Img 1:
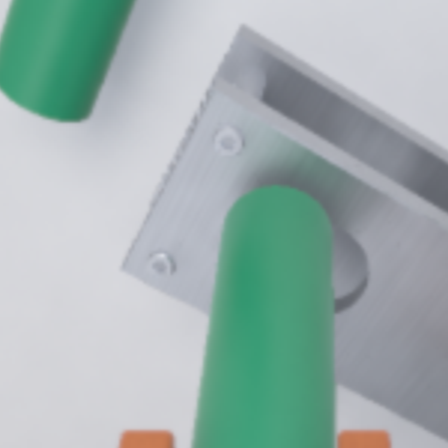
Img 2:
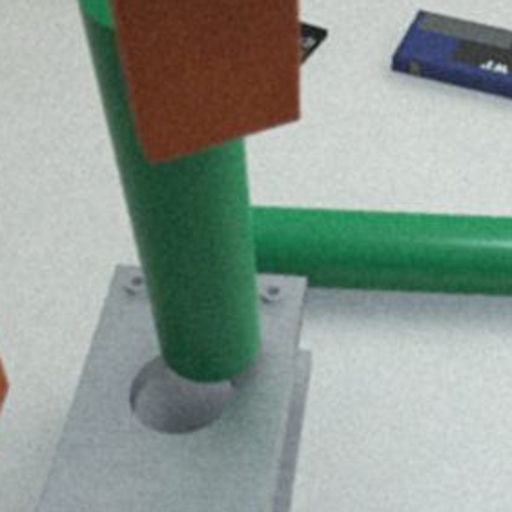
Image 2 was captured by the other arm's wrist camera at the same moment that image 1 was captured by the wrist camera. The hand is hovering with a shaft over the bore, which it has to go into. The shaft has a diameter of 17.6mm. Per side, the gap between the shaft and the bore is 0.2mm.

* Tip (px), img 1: (277, 237)
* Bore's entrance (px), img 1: (315, 270)
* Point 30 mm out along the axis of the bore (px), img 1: (295, 379)
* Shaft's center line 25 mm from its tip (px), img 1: (271, 325)
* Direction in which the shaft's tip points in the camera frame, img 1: [0.00, -0.67, 0.74]
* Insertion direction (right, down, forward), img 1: [0.09, -0.67, 0.74]
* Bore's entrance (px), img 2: (181, 390)
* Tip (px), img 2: (210, 340)
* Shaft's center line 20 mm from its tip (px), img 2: (200, 272)
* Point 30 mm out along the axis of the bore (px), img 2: (153, 276)
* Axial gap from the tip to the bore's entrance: 3.2 mm
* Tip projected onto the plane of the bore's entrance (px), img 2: (212, 351)
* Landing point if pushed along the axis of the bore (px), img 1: (279, 227)
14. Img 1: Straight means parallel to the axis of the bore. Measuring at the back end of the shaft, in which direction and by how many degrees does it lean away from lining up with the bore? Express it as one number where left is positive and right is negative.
-5°
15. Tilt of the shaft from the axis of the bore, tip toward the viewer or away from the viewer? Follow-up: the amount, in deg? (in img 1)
1° away
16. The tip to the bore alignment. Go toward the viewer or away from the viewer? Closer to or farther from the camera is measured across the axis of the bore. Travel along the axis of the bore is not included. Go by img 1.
Away
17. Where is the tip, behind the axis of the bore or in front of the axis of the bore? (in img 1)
In front
